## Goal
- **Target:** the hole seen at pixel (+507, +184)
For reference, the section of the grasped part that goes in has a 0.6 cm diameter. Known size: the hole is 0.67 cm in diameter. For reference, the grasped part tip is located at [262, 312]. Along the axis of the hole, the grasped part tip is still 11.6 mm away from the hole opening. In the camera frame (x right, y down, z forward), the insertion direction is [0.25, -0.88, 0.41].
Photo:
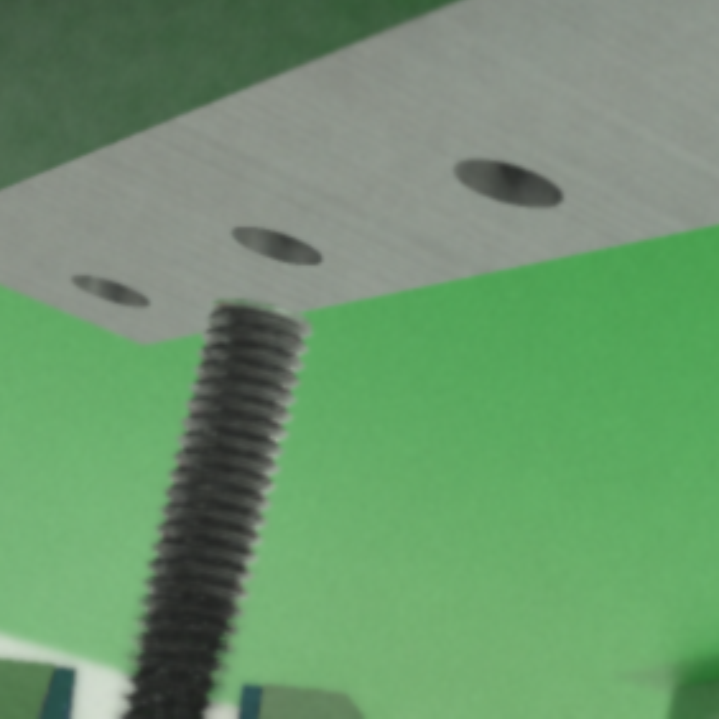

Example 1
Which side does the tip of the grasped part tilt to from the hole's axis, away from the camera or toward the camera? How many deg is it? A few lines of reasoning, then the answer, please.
Tip at [262, 312]
20 mm back along its center line: [173, 682]
If it were straight, that would be at [143, 673]
The difference has a component of 1.8 px away from the camera
At about 1.82 px/mm, that's 1.8 / 1.82 = 1.0 mm
Its rear end leans asin(1.0 / 20) = 3° that way, so its tip points toward the camera
Answer: toward, 3°

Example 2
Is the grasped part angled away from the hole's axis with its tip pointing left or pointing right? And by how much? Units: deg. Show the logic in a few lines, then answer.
Tip at [262, 312]
20 mm back along its center line: [173, 682]
If it were straight, that would be at [143, 673]
The difference has a component of 30.6 px right
At about 19.32 px/mm, that's 30.6 / 19.32 = 1.6 mm
Its rear end leans asin(1.6 / 20) = 5° that way, so its tip points left
Answer: left, 5°
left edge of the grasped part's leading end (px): [211, 301]
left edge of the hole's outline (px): [453, 167]
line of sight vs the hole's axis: 70°
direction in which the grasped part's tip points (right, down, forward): [0.19, -0.91, 0.36]
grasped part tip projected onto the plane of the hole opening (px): [324, 125]
